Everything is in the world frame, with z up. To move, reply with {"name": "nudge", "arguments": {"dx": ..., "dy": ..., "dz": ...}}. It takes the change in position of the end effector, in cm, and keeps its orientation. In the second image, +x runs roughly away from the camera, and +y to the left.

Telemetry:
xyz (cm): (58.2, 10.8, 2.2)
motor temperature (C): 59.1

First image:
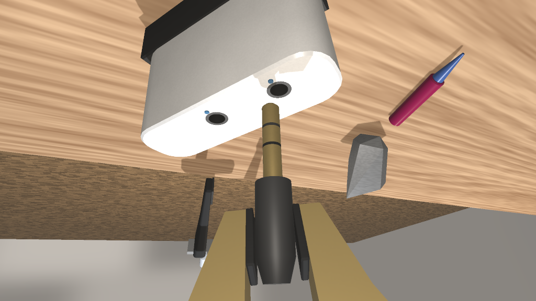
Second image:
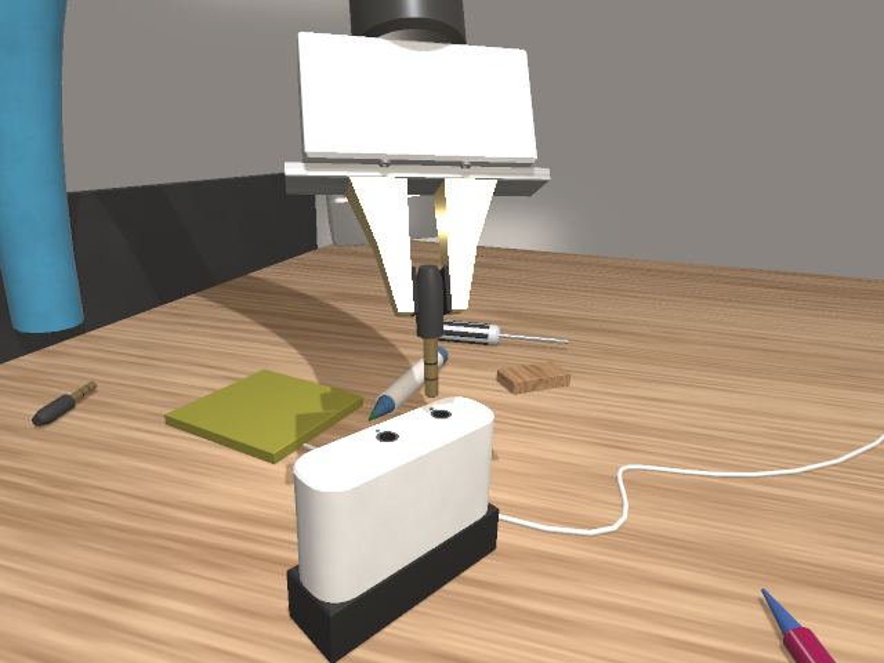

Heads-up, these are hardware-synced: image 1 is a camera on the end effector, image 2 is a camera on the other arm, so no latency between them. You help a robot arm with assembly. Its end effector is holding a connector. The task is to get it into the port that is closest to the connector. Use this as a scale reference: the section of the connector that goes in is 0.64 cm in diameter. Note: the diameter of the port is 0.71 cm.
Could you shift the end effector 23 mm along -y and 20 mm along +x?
{"name": "nudge", "arguments": {"dx": 2.0, "dy": -2.3, "dz": 0.0}}
